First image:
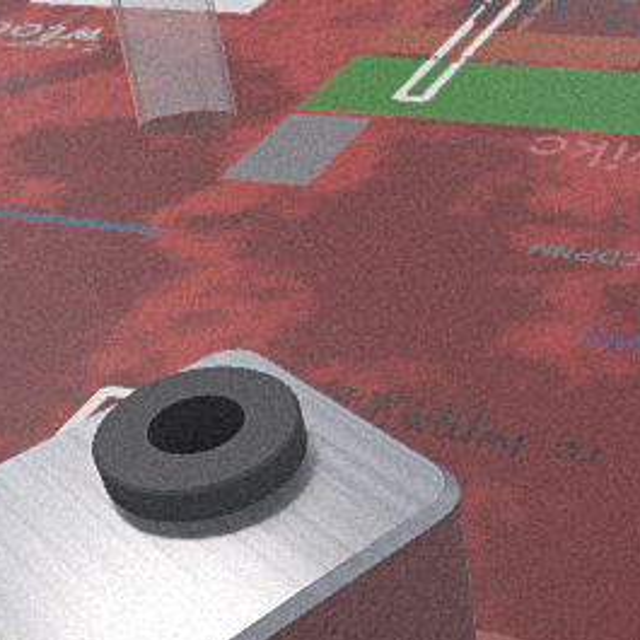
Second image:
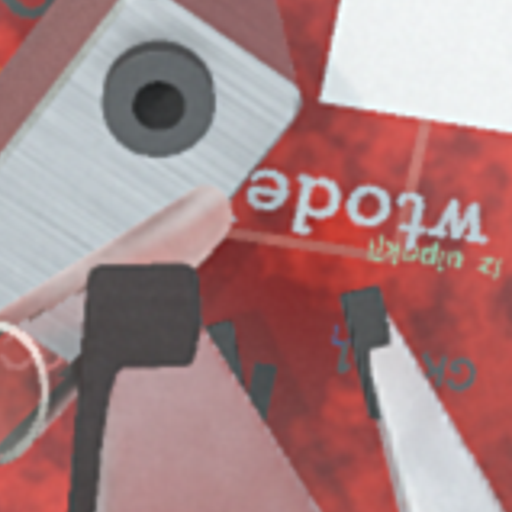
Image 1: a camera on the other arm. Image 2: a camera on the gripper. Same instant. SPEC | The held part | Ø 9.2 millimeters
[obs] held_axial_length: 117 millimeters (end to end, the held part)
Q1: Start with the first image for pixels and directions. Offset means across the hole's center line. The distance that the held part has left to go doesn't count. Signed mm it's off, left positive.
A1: -8 mm
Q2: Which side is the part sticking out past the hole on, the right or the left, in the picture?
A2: right
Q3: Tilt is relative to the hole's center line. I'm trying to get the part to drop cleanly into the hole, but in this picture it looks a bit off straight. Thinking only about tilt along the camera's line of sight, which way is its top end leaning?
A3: Away from the camera
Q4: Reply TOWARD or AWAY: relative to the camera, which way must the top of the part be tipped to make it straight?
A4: TOWARD
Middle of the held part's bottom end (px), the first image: (189, 124)
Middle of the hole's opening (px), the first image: (196, 423)
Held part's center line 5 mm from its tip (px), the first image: (177, 68)
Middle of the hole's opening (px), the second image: (158, 106)
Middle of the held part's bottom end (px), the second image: (206, 214)
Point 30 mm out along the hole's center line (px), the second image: (161, 207)
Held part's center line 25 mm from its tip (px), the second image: (183, 233)
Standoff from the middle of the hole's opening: 34 mm
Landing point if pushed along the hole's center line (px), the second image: (196, 97)
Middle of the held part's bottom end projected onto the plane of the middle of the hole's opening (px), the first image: (266, 417)
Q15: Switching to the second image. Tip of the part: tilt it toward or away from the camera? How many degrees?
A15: Toward, 32.9°
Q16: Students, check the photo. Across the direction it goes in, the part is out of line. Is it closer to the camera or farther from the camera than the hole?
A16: Closer
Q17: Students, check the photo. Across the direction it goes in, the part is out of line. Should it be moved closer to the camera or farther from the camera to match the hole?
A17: Farther
